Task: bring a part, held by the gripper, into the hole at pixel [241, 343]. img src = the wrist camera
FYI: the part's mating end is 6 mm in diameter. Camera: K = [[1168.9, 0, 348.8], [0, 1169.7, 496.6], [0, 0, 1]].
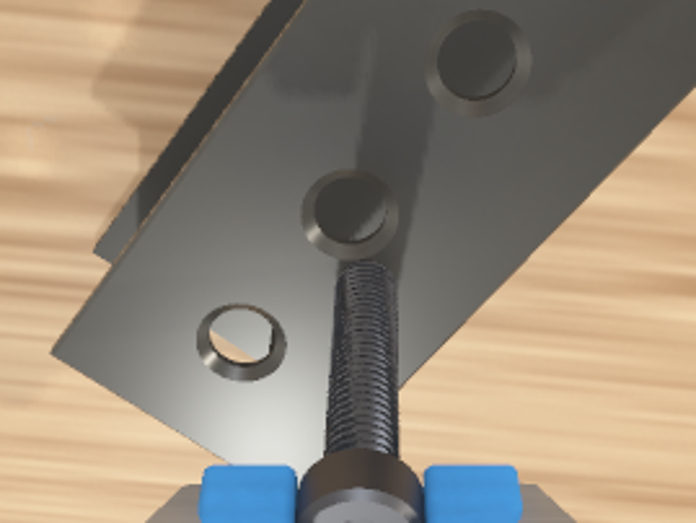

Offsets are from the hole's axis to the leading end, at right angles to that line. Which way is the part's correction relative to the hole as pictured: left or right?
Left
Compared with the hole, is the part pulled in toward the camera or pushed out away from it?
Pulled in
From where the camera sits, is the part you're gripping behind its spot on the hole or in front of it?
In front
